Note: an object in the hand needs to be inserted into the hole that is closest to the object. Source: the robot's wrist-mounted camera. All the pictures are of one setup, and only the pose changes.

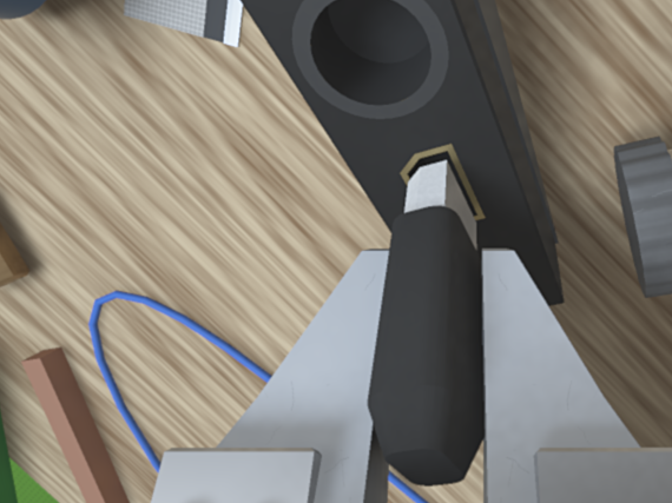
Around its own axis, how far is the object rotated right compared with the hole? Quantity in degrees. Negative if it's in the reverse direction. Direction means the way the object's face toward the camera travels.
0
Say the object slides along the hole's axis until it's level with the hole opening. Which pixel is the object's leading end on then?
[441, 191]

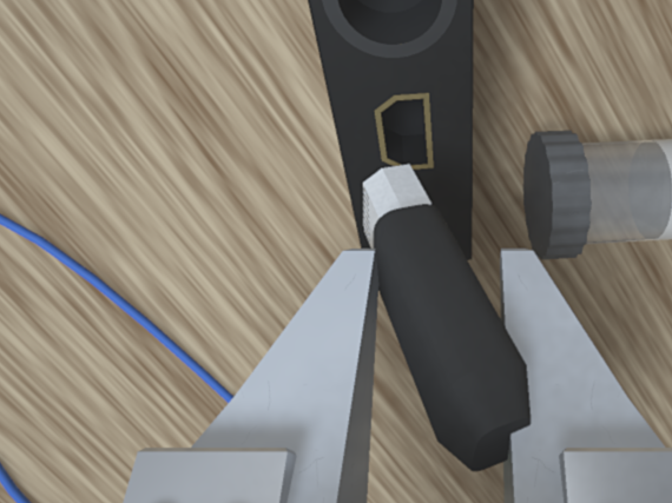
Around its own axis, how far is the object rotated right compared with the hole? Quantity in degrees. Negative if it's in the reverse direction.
8
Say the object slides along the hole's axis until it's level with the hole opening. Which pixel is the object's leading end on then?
[383, 137]
